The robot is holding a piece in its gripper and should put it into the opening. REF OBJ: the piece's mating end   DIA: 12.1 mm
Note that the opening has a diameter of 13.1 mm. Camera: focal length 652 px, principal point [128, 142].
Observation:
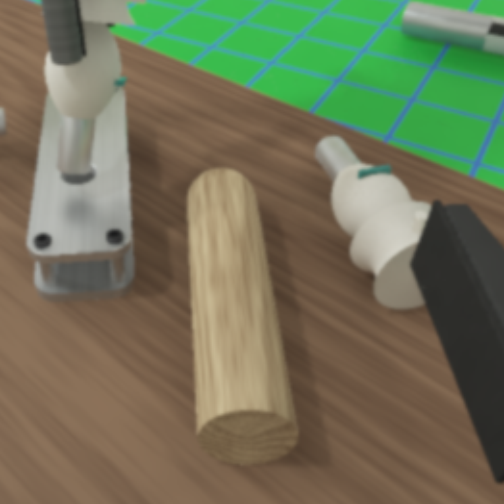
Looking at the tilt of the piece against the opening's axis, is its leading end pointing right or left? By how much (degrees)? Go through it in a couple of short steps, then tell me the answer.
Leading end at [73, 169]
50 mm back along its center line: [87, 25]
If it were straight, that would be at [56, 40]
The difference has a component of 33.6 px right
At about 3.14 px/mm, that's 33.6 / 3.14 = 10.7 mm
Its top leans asin(10.7 / 50) = 12° that way, so its leading end points left
=> 12° left
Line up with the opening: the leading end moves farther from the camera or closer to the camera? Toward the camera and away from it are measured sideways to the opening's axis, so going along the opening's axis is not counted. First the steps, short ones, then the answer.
Leading end at [73, 169], opening at [78, 172]
Gap along the axis ≈ 9.4 mm
Pushed straight in, it lands at [75, 190]
Its miss has a component of 17.2 px closer to the camera
Scale that way ≈ 1.71 px/mm
Offset = 17.2 / 1.71 = 10.1 mm
=> farther
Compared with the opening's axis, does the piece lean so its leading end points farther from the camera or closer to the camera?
closer
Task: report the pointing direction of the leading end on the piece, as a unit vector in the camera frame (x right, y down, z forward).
[-0.11, 0.97, 0.22]
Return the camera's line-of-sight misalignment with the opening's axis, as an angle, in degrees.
52
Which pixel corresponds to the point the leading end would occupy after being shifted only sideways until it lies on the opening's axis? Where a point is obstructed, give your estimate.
[76, 152]
